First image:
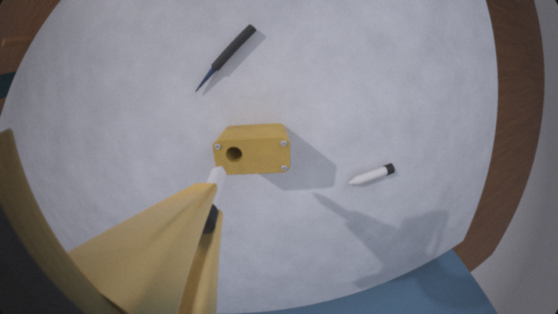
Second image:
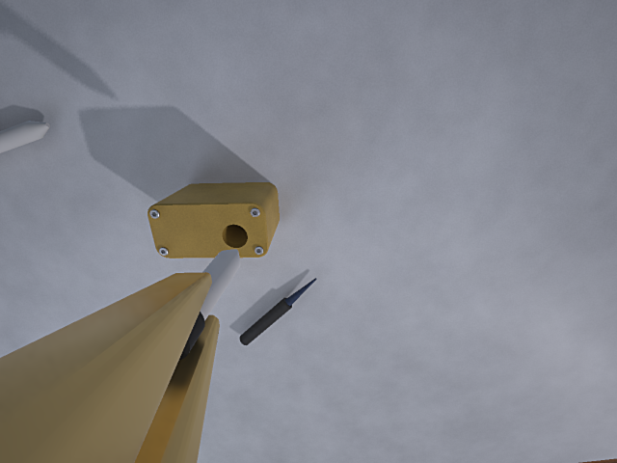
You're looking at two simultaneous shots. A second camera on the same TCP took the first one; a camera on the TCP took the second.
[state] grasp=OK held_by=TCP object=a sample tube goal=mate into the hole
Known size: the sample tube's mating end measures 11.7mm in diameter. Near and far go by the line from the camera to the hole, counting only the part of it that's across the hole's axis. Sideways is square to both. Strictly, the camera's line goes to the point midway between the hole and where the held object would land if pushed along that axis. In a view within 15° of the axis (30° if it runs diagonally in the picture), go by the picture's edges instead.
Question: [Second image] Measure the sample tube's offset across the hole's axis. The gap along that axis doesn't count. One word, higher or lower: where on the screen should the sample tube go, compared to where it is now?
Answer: lower
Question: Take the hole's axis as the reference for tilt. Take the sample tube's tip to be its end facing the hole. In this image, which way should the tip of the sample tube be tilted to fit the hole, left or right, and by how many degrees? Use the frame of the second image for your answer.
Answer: Left, 3 degrees
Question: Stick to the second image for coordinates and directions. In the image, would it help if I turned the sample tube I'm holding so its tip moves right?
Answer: No
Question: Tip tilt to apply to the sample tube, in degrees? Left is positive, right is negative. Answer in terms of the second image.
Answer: +3°
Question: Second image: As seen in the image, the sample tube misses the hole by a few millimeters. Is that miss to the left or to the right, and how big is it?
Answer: To the right, 7 mm
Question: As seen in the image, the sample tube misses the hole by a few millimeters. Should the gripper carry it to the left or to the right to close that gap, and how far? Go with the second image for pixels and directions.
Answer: To the left, 7 mm
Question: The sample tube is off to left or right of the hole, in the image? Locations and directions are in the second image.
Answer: Right
